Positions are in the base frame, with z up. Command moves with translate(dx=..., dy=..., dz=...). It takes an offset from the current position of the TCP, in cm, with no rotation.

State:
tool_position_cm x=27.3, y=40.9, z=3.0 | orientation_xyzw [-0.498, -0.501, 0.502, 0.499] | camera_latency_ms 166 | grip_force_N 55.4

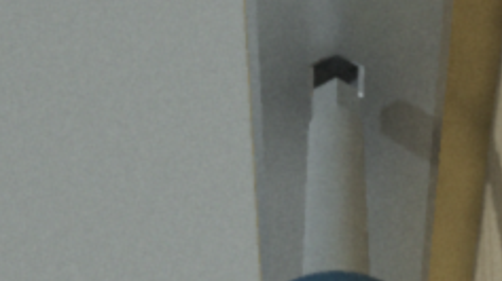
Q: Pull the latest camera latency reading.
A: 166 ms
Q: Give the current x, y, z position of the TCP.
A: x=27.3, y=40.9, z=3.0
